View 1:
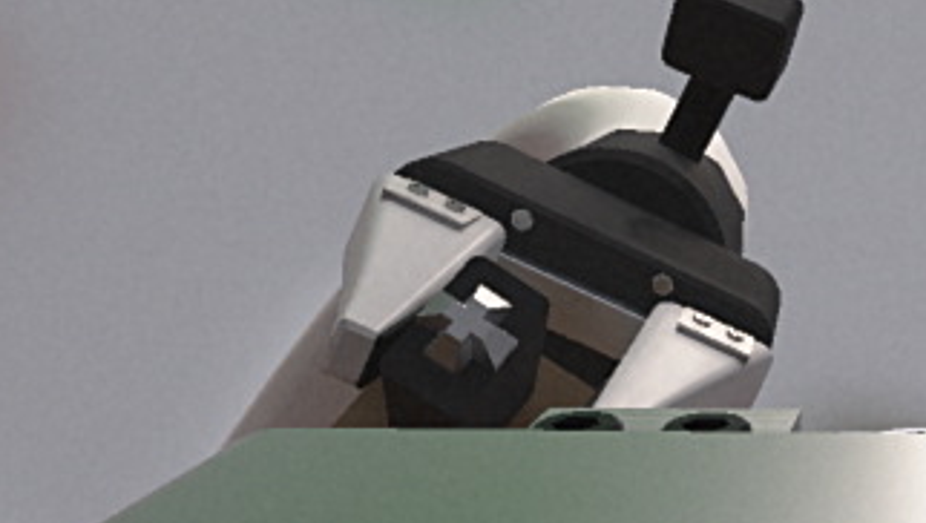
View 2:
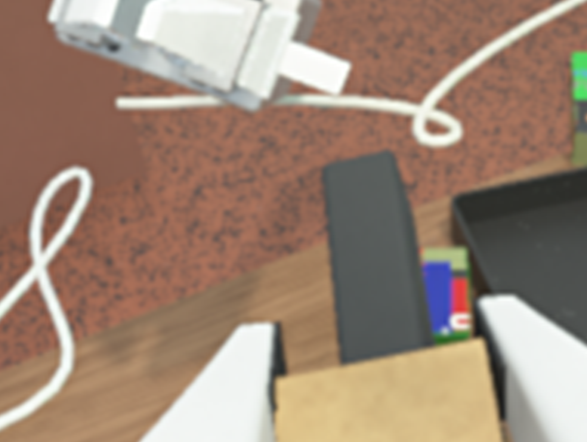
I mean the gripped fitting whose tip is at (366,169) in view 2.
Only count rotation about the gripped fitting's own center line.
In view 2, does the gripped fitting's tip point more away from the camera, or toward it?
away
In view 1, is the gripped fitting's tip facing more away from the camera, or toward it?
toward
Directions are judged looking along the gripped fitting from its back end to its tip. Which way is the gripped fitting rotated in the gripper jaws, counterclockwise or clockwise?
counterclockwise
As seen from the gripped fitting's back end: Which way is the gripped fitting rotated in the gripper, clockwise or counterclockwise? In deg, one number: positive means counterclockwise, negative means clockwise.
10
